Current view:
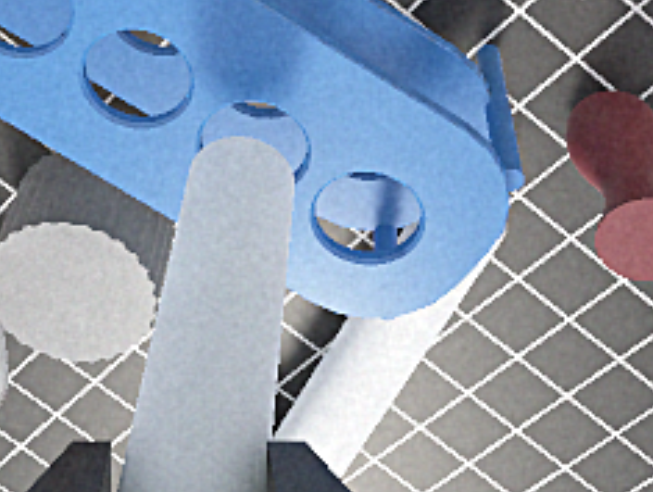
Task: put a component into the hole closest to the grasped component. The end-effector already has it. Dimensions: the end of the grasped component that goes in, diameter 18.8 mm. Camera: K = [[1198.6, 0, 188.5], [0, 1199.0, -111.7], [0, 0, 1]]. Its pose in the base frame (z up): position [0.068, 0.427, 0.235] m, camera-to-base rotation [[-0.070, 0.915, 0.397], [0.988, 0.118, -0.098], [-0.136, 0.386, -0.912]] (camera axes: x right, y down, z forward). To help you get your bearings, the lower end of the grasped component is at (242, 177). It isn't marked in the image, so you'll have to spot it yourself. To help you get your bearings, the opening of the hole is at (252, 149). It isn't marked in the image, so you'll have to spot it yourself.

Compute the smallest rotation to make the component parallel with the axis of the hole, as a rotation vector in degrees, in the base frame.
[0, 0, 0]

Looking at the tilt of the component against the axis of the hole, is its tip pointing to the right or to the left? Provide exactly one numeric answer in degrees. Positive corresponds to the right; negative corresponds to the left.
0

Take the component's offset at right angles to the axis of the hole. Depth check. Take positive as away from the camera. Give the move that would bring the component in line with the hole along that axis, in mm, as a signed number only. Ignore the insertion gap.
+1.4

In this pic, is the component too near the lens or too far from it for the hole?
Too near

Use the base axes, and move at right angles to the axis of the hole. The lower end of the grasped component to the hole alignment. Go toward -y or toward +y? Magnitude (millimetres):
1.1 mm +y

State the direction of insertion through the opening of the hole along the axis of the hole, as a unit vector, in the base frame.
[0.00, 0.00, -1.00]
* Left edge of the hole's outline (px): (199, 140)
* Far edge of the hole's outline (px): (246, 193)
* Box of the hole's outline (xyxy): [199, 103, 306, 194]
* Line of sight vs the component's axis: 37°
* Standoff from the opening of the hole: 10.8 mm
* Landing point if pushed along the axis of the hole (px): (247, 142)
